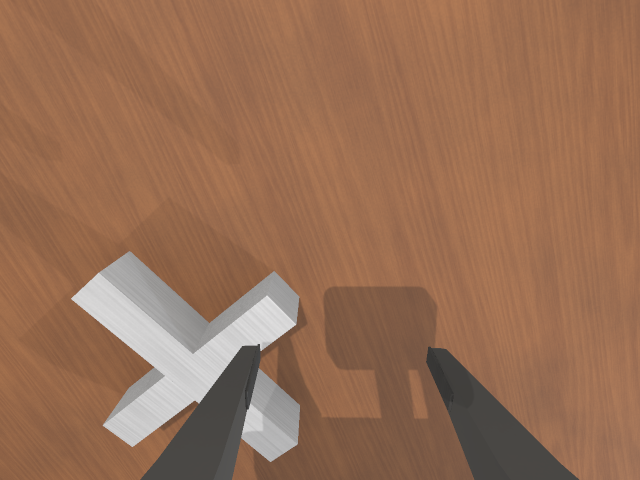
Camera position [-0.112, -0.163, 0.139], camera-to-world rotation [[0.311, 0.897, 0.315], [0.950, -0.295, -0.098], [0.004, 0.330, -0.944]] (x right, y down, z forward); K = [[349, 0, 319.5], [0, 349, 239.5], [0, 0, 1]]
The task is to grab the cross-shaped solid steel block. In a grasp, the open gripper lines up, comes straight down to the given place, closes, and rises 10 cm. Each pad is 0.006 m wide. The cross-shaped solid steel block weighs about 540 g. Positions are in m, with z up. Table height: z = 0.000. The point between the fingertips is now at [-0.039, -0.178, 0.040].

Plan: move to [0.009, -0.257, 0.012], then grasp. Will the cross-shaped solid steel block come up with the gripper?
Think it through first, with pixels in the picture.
Open fingertips: [151, 437] and [268, 439]
Their height above the table: 0.012 m
Way in: a finger hits the cross-shaped solid steel block at [267, 452].
Answer: No
